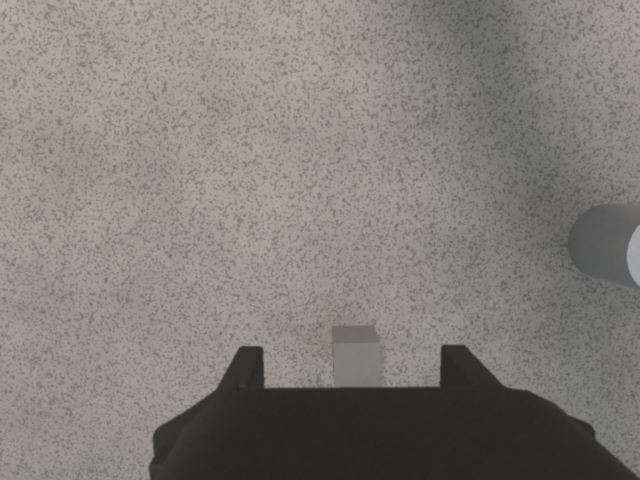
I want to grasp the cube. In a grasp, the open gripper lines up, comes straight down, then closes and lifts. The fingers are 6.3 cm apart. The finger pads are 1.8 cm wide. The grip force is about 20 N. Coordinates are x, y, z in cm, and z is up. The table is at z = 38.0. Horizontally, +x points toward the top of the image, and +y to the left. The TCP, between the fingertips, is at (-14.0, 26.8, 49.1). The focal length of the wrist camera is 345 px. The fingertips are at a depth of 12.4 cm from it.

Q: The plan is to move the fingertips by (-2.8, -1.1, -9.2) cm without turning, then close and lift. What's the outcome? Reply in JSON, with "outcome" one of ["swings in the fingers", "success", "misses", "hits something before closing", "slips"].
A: {"outcome": "success"}

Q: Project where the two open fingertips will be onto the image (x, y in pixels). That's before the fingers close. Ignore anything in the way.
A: (306, 342) and (406, 341)

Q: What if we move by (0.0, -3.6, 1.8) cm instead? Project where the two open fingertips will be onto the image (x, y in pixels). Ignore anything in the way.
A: (372, 402) and (577, 400)
